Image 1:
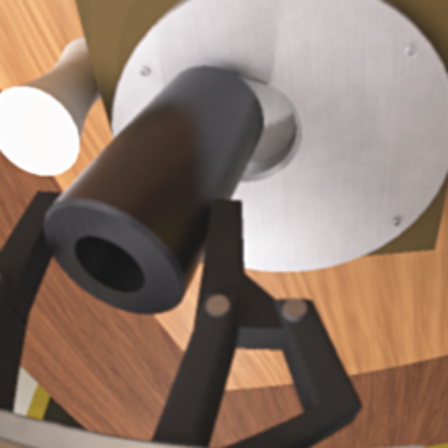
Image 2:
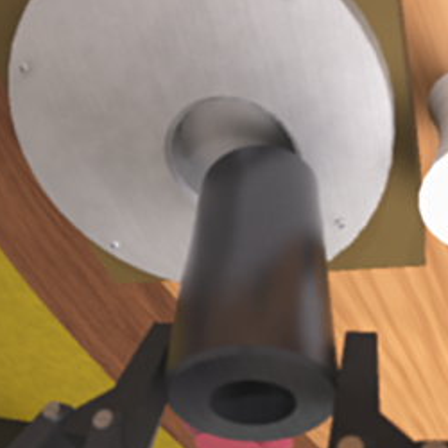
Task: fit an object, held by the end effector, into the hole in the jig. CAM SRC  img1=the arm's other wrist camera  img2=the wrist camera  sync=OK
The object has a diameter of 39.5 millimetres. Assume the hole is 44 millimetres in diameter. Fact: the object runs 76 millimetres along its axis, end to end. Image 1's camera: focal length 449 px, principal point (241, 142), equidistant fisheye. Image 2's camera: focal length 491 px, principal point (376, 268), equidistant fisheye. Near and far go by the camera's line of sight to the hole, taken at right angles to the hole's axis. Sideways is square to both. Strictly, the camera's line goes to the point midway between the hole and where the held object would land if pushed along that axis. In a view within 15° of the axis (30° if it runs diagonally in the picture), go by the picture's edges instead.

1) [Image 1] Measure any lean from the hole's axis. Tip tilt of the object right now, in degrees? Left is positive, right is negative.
-11°
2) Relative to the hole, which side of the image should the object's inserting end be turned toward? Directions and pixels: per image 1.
Left
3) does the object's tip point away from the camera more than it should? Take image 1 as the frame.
no
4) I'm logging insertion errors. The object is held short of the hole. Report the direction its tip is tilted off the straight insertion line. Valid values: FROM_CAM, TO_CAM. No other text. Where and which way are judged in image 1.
TO_CAM
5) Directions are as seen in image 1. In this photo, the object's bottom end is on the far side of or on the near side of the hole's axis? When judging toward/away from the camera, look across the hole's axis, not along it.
near side
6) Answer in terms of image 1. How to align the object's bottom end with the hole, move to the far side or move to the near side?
far side
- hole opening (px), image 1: (239, 132)
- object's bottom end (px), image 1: (211, 115)
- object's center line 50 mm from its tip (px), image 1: (153, 200)
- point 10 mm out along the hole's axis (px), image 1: (237, 147)
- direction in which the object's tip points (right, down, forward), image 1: [0.28, -0.52, 0.81]
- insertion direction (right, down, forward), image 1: [0.08, -0.53, 0.84]
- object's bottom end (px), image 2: (260, 197)
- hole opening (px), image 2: (231, 162)
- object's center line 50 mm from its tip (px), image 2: (254, 314)
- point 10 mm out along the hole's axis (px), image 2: (221, 179)
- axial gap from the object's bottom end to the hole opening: 0.0055 m
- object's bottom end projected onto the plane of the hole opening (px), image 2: (264, 187)
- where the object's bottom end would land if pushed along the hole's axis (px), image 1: (213, 108)
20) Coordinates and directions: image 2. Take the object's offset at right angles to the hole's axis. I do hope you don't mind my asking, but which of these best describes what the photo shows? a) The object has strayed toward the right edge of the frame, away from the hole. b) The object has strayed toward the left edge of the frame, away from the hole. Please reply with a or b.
a
